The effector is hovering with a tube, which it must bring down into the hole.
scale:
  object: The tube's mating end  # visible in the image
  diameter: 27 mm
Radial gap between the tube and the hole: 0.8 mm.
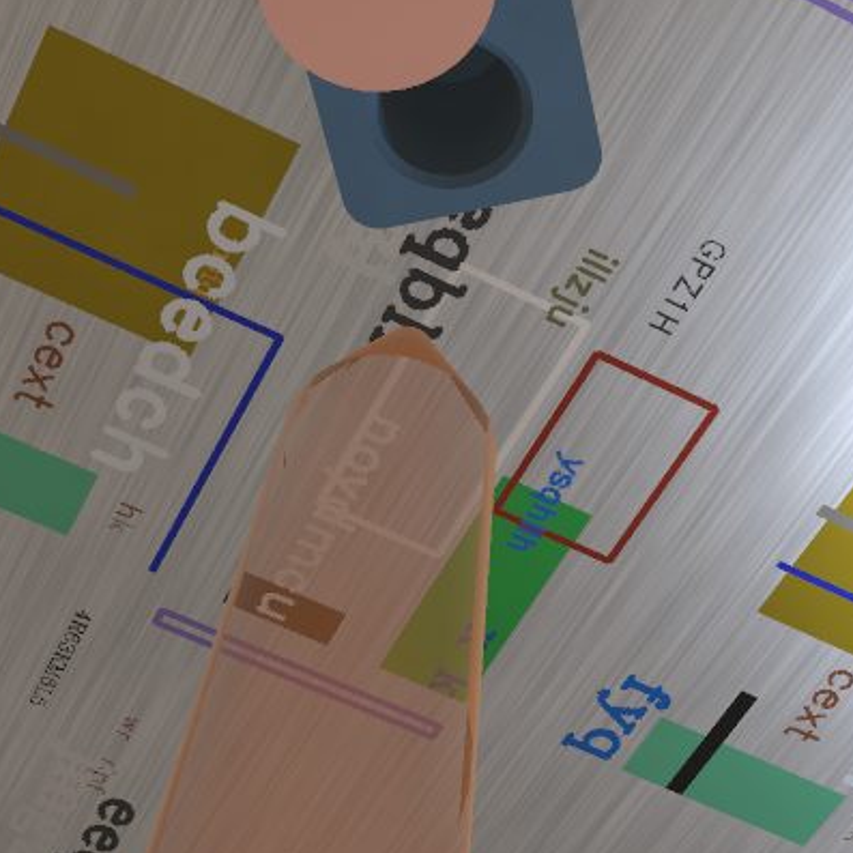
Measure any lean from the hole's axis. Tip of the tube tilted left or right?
Right
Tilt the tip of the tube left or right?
Left
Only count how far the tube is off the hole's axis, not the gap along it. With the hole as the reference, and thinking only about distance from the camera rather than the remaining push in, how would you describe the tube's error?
Further from the camera than the target
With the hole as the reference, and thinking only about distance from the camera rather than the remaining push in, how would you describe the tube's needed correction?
Closer to the camera
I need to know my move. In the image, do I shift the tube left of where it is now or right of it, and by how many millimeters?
Right of it, 6 mm
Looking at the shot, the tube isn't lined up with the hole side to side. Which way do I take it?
Right
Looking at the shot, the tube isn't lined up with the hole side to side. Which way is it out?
Left
